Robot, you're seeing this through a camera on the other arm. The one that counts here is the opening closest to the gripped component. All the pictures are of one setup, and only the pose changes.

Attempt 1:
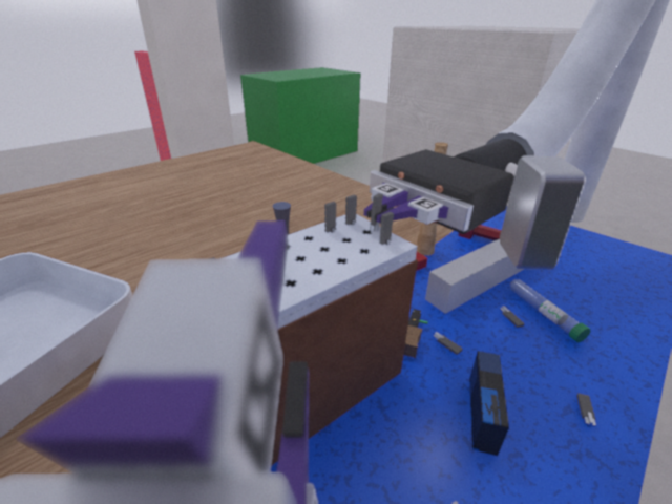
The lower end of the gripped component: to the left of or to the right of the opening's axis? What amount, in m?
0.0047 m right
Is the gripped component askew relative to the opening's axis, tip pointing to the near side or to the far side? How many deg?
0 degrees
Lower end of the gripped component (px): (374,230)
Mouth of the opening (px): (367,232)
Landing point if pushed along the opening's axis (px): (373,232)
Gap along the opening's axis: 0.0021 m

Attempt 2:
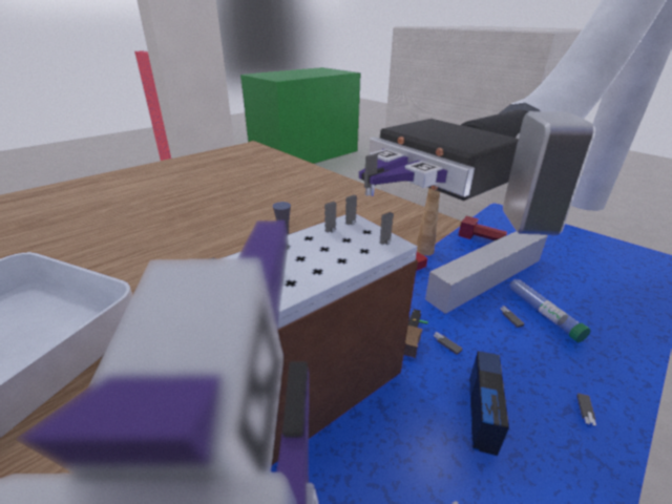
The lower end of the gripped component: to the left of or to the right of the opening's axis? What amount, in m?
0.0000 m
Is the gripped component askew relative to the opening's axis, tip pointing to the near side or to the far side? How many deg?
0 degrees
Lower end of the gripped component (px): (369,194)
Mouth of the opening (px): (367,232)
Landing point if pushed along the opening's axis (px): (367,232)
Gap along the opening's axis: 0.0281 m

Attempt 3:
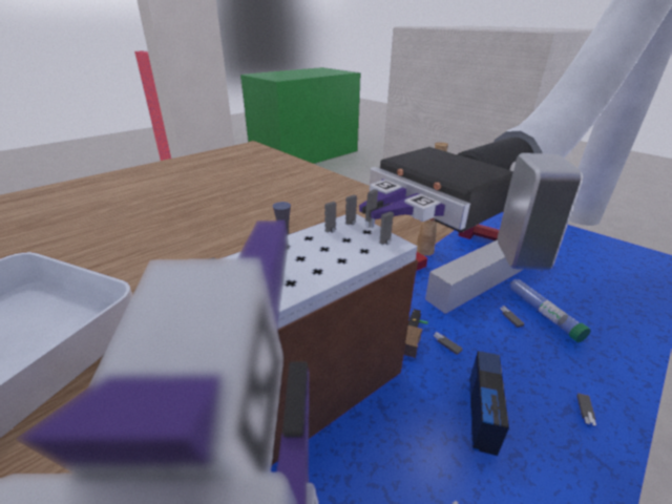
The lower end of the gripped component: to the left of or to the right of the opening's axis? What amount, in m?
0.0014 m right
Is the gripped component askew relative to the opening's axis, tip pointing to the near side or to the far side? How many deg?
2 degrees to the far side
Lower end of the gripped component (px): (369,226)
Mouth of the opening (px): (367,232)
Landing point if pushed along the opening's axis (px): (369,232)
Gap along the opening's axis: 0.0049 m

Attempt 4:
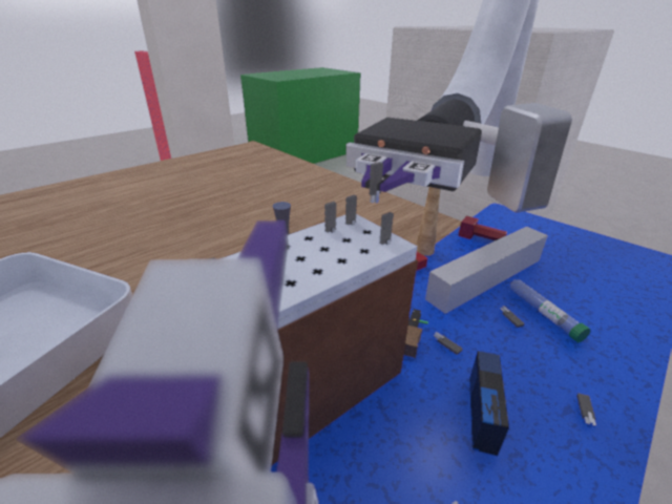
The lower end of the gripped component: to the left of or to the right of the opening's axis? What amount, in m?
0.0035 m right
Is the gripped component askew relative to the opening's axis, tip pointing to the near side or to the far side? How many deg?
0 degrees
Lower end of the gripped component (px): (374,201)
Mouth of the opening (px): (367,232)
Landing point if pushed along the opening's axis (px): (372,230)
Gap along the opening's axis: 0.0222 m

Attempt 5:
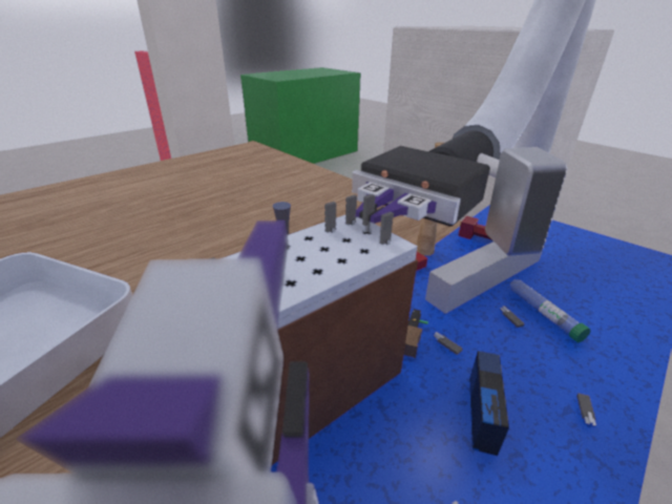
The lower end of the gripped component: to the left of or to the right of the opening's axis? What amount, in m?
0.0002 m right
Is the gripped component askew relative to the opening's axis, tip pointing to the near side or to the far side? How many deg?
0 degrees
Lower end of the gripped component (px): (367,230)
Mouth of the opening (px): (367,232)
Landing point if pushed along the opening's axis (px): (367,232)
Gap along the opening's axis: 0.0013 m

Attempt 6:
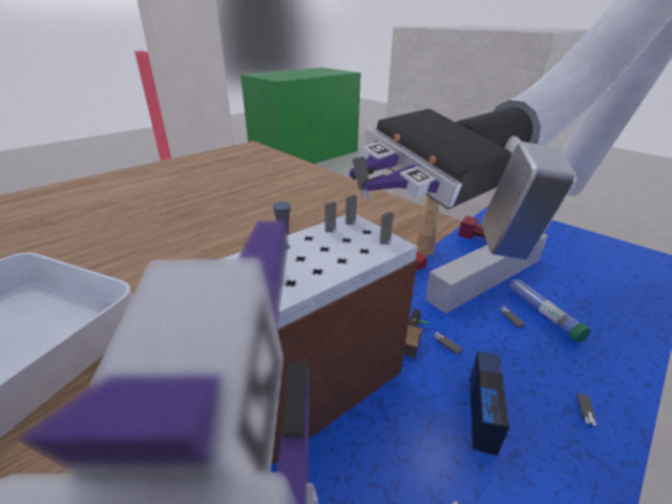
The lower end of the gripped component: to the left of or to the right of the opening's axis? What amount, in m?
0.0018 m left
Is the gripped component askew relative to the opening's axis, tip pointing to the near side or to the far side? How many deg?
21 degrees to the near side
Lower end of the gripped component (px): (366,197)
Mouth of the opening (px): (367,232)
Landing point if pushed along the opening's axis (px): (364,231)
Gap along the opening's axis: 0.0253 m

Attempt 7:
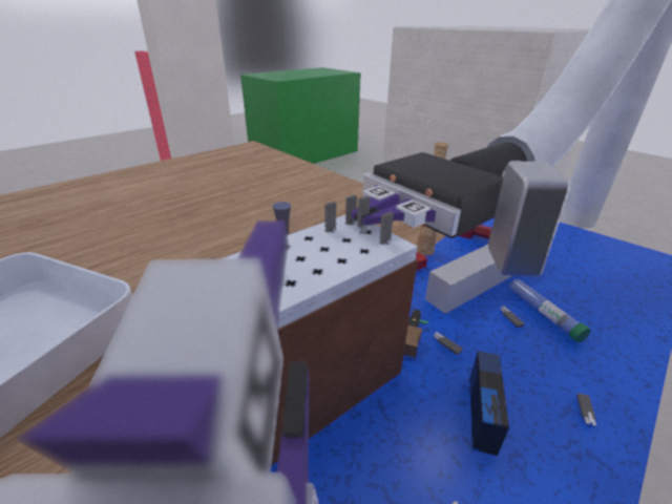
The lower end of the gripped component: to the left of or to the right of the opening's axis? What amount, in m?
0.0033 m left
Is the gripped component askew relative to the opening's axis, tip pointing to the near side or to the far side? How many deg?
0 degrees
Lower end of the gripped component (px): (362,232)
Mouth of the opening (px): (367,232)
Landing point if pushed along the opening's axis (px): (362,232)
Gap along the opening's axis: 0.0001 m

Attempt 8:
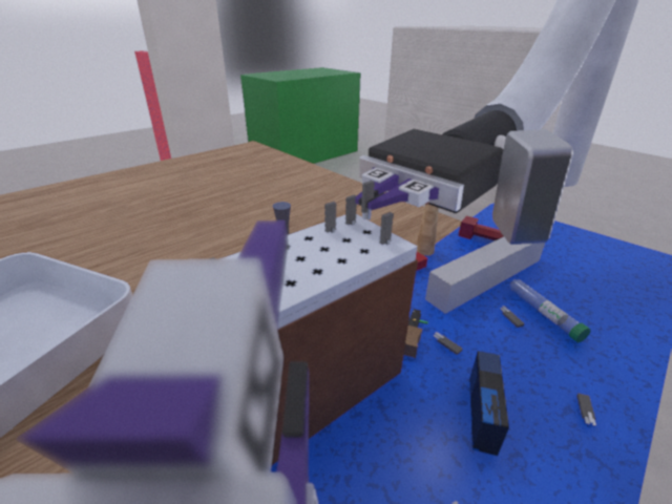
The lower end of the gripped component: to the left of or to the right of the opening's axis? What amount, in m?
0.0010 m left
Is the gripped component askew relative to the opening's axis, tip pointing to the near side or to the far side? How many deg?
0 degrees
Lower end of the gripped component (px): (366,218)
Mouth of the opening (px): (367,232)
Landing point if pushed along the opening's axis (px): (365,229)
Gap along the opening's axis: 0.0089 m
